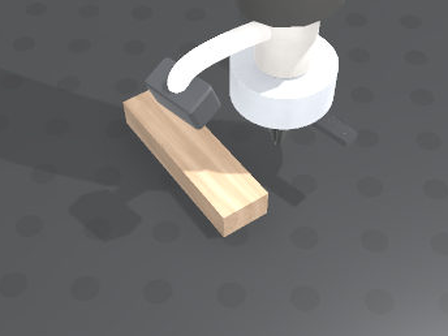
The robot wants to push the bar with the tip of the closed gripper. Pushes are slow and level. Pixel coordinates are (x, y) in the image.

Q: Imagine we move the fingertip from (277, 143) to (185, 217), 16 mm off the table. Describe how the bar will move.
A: It slides, and turns clockwise by about 40° (seen from above).

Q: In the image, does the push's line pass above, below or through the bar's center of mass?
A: Below it

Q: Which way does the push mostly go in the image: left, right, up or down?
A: left
